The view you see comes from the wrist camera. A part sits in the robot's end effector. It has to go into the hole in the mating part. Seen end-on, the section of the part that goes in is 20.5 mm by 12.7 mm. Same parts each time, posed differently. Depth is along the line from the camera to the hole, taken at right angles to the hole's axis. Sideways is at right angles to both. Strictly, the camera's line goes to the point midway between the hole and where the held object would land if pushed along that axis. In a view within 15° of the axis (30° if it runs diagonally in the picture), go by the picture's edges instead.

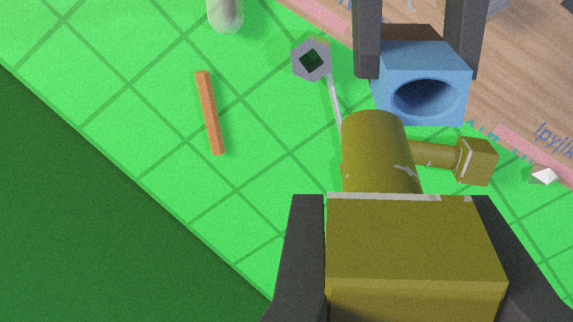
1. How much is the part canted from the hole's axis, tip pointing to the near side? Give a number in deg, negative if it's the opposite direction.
0
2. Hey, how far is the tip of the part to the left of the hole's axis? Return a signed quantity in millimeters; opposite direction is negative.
+19.0
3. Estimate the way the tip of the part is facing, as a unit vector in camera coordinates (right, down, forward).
[0.02, -0.54, 0.84]

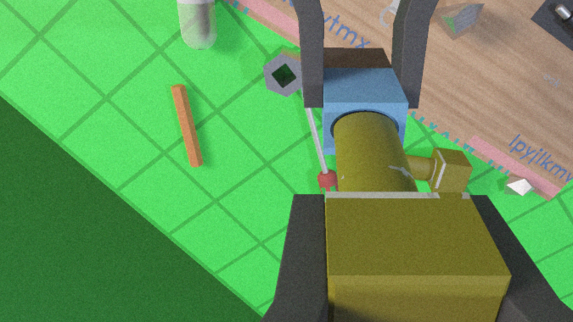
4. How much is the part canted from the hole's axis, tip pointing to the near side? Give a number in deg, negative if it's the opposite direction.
0
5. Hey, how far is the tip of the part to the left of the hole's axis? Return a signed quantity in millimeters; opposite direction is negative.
0.0
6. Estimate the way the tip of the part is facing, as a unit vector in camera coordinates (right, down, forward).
[-0.01, -0.52, 0.85]

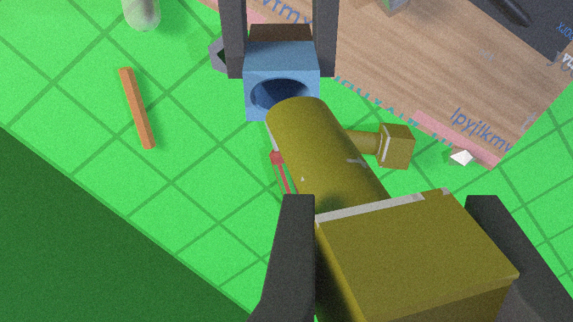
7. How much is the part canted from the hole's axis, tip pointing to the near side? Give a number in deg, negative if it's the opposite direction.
+7
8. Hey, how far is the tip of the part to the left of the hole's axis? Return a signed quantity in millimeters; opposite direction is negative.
-4.7
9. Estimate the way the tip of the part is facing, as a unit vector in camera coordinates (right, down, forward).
[-0.33, -0.60, 0.73]
